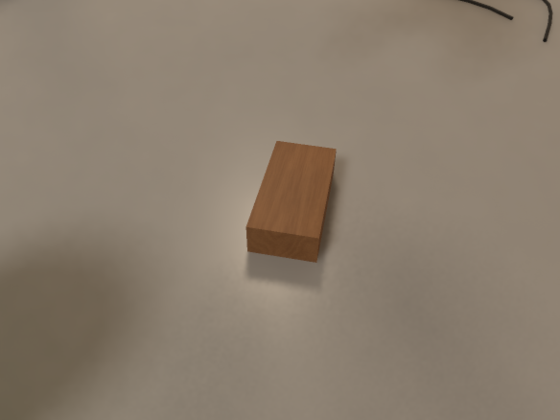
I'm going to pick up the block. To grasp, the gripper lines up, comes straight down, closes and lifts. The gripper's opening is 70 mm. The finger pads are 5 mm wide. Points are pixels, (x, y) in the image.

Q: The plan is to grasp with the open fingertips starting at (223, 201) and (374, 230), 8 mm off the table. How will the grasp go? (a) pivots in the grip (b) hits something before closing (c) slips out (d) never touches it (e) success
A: e
